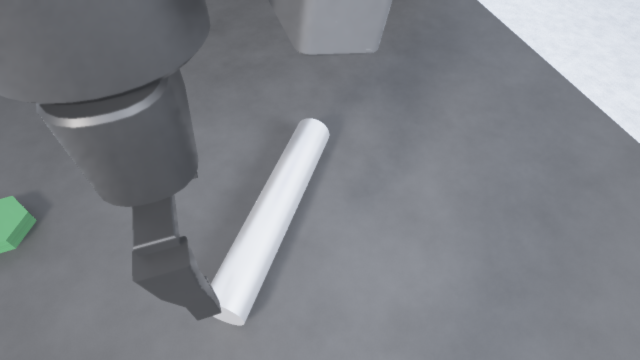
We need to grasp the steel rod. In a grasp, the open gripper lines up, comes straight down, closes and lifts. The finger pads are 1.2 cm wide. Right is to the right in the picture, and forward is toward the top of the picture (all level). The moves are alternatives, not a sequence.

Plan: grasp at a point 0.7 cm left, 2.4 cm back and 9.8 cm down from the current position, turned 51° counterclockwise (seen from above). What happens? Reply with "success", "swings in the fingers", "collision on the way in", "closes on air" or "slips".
closes on air

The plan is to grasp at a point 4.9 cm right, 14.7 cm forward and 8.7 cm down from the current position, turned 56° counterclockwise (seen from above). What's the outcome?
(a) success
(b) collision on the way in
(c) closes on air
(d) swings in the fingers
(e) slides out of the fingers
e
